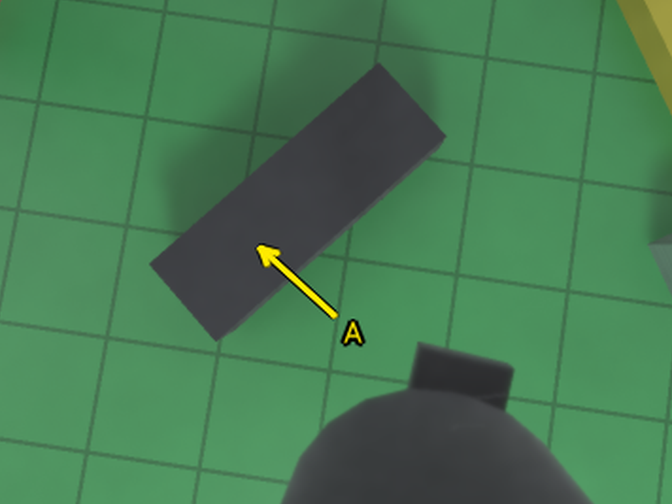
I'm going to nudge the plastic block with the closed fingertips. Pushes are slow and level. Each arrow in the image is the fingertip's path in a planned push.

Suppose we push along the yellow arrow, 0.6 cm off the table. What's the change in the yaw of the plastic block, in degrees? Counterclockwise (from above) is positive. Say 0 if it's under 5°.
-24
